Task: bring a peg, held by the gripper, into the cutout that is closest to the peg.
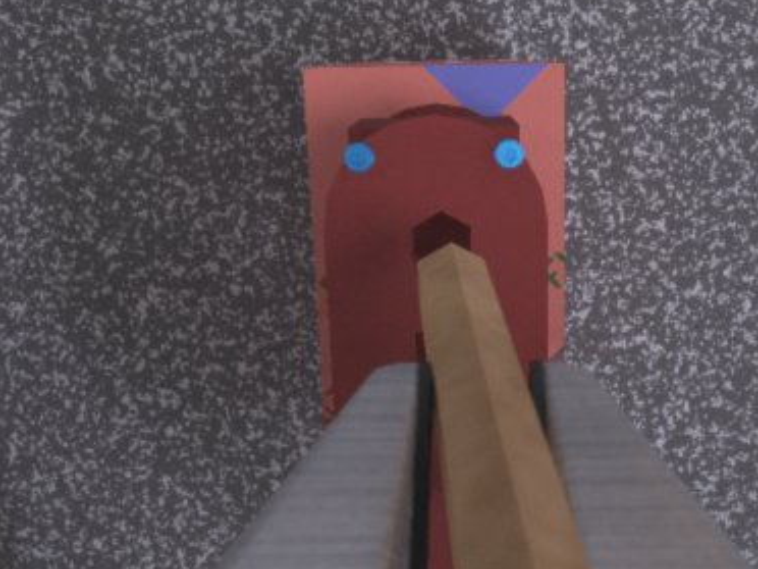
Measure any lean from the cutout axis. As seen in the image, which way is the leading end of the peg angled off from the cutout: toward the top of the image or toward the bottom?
top
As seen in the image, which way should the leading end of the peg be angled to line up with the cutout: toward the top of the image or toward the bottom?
bottom
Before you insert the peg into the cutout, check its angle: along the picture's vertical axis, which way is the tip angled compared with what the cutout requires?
Up
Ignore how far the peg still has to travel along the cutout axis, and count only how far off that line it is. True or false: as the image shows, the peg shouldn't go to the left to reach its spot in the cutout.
False
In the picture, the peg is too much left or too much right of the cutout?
Too much right
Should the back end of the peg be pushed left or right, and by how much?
Left, 5°
